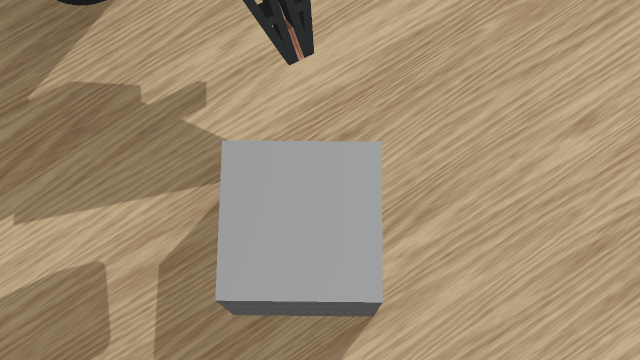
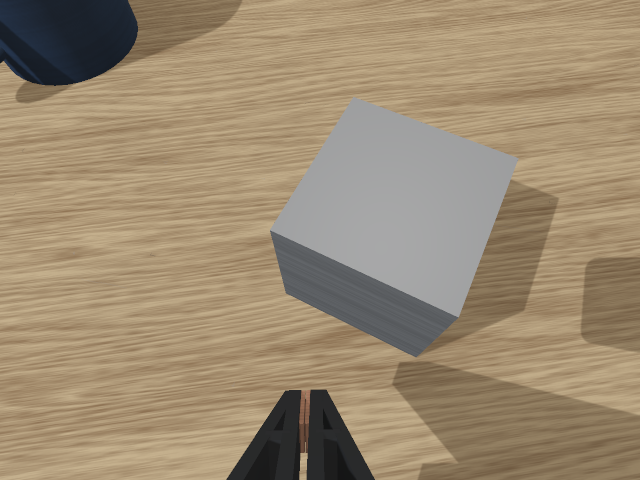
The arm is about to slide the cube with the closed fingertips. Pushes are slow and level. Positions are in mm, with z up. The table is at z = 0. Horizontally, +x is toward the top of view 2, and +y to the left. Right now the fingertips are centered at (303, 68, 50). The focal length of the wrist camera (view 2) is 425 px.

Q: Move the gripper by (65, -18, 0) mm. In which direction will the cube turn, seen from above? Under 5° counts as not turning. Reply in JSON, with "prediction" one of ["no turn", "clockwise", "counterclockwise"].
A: {"prediction": "clockwise"}

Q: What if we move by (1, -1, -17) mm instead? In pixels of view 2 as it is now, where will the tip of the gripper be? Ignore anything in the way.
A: (310, 405)

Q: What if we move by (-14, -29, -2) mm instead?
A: (420, 464)

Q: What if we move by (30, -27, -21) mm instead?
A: (388, 315)

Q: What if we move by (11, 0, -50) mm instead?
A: (311, 385)

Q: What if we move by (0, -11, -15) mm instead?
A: (346, 408)

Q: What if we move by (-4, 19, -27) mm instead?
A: (249, 424)

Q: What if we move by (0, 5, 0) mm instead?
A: (287, 403)
